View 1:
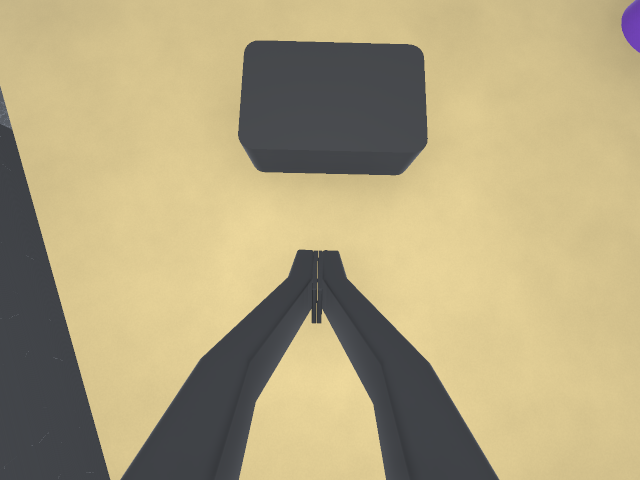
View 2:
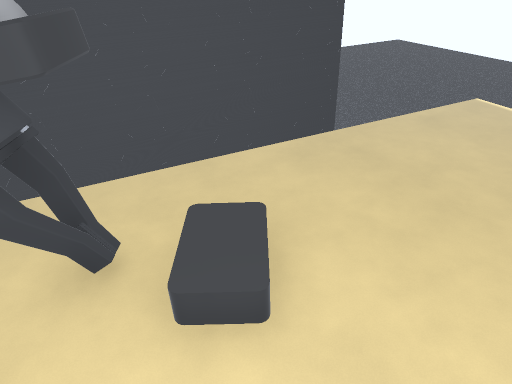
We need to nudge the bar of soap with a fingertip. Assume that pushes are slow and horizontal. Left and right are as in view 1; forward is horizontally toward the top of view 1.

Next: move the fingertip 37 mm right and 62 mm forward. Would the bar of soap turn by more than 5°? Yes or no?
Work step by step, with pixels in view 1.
The push goes from [317, 265] to [388, 148].
In view 1, it goes mostly up.
The center of mass is at [332, 112]. Projected to the push's height, it's at [331, 117].
The push's line passes right of the center of mass.
Pushing up, right of the center of mass, turns it counterclockwise.
Answer: Yes
